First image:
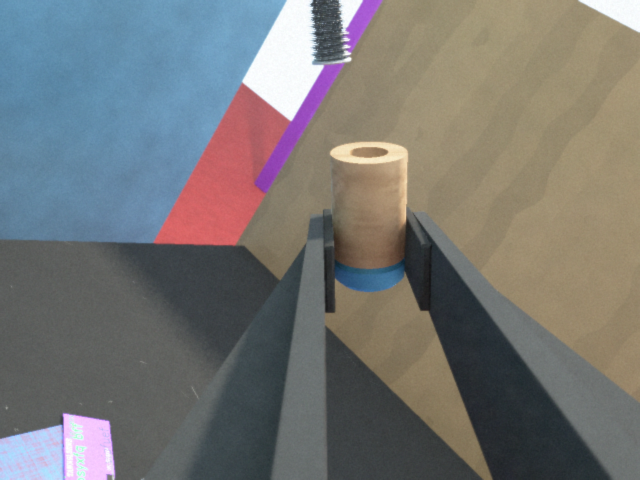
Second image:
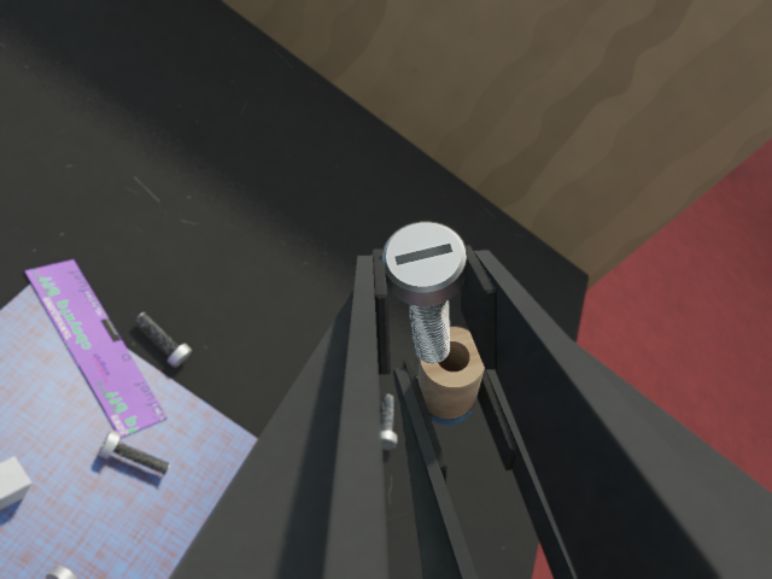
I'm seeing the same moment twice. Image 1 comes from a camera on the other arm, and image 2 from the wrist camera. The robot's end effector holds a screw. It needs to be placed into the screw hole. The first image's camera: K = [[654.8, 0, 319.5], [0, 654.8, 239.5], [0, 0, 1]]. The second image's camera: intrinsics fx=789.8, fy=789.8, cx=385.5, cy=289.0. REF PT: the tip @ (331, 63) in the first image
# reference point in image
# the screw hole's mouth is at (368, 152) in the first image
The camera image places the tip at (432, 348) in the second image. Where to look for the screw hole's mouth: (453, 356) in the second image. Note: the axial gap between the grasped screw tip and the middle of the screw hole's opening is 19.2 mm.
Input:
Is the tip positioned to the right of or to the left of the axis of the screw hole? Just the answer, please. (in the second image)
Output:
Left
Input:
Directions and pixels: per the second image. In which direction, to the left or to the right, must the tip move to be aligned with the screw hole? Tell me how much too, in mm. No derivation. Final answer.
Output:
Right, 5.0 mm
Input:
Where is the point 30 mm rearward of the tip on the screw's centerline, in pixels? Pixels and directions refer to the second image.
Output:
(425, 276)
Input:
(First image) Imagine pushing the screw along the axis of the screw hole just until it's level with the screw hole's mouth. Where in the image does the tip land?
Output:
(333, 159)
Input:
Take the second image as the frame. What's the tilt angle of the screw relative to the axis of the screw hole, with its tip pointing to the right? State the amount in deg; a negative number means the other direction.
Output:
5
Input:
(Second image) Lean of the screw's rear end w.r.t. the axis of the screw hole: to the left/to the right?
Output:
Left
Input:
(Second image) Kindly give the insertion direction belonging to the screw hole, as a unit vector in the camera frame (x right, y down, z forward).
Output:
[0.01, 0.47, 0.88]
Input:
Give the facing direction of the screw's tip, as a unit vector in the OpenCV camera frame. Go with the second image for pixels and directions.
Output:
[0.09, 0.51, 0.85]
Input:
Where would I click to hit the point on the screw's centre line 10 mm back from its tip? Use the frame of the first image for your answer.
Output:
(326, 8)
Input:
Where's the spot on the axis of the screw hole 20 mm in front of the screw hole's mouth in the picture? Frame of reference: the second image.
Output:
(459, 321)
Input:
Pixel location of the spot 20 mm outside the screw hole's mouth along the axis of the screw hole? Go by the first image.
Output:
(368, 54)
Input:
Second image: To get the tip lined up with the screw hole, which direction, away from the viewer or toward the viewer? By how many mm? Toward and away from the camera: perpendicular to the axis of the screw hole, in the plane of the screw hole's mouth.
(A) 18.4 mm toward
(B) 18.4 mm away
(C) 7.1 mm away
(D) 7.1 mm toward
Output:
C
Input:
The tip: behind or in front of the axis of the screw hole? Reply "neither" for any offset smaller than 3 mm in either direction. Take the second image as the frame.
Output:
In front
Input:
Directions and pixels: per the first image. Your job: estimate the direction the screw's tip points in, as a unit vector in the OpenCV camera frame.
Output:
[0.10, 0.94, 0.33]
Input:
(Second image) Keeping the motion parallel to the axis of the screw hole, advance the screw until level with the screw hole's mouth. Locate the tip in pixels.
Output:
(429, 380)
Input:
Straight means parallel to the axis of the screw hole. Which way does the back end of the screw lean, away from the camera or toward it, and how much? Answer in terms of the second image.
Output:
Away from the camera, 2 degrees.
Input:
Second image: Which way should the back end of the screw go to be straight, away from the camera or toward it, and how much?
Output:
Toward the camera, 2 degrees.
